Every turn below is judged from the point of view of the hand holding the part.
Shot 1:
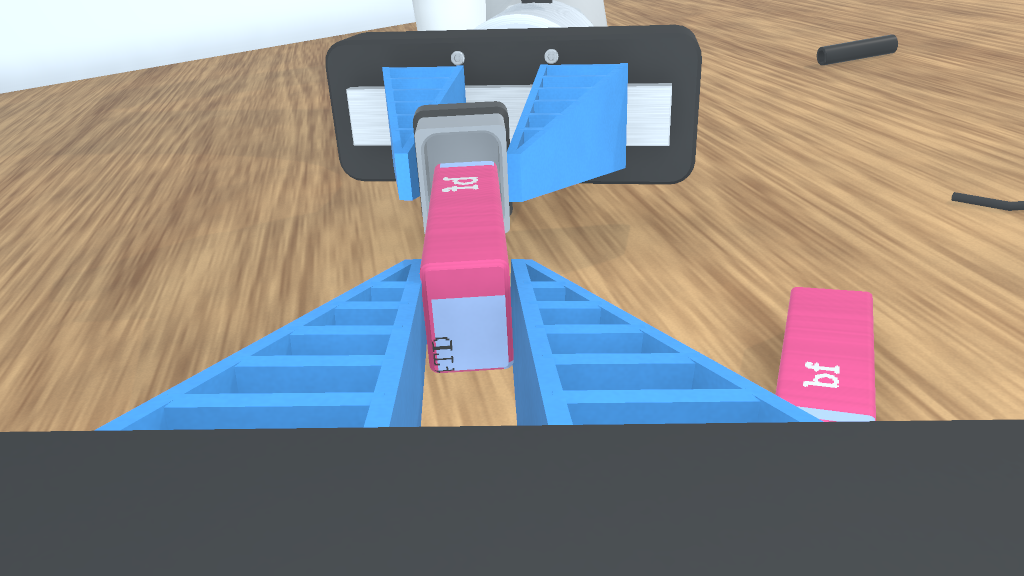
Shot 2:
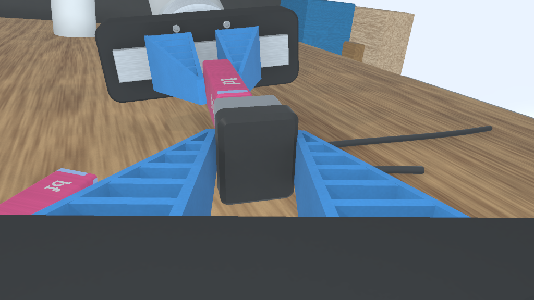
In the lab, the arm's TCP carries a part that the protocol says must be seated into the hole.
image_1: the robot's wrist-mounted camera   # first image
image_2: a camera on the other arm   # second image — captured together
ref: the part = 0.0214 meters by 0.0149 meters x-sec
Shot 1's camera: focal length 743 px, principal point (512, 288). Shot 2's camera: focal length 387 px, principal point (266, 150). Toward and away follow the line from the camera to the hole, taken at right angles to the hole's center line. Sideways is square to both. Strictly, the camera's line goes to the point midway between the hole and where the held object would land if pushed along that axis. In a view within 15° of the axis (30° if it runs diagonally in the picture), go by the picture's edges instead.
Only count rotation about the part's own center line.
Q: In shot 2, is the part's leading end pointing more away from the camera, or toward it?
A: toward
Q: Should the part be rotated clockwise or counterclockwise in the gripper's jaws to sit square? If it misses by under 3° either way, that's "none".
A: clockwise
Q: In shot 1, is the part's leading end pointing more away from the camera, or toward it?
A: away
